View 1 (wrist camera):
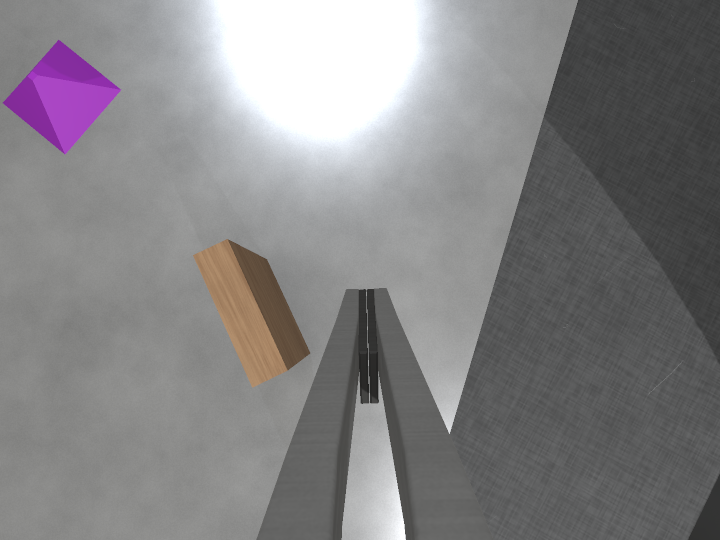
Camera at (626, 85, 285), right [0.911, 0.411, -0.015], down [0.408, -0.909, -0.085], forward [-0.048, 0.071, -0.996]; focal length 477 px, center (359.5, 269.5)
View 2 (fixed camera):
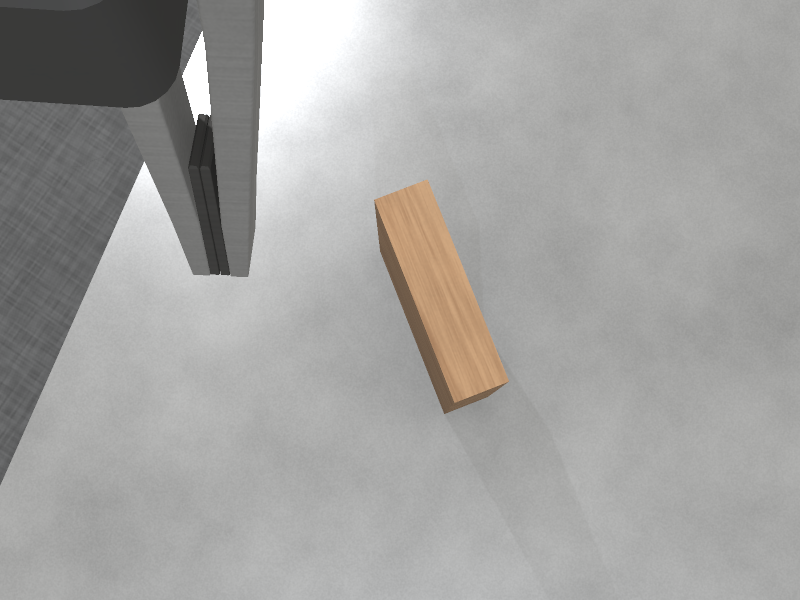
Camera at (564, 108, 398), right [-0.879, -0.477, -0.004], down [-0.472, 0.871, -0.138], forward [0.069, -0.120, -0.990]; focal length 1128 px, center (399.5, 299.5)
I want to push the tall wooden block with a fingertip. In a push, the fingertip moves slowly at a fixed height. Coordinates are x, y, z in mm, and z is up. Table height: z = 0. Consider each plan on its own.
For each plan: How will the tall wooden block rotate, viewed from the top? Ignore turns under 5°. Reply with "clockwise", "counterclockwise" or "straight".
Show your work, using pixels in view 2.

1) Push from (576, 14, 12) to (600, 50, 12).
Center of mass: (436, 308)
Path: (499, 202) to (390, 260)
Looking along the push, its line passes 25 mm right of the center of mass.
Pushing on the right turns it counterclockwise.
Answer: counterclockwise

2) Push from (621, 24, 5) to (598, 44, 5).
Center of mass: (436, 308)
Path: (374, 172) to (405, 250)
The line of the push goes through the center of mass.
That leaves almost no lever to turn it.
Answer: straight

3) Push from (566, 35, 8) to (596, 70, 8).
Center of mass: (436, 308)
Path: (497, 269) to (373, 317)
Looking along the push, its line passes 9 mm right of the center of mass.
Pushing on the right turns it counterclockwise.
Answer: counterclockwise
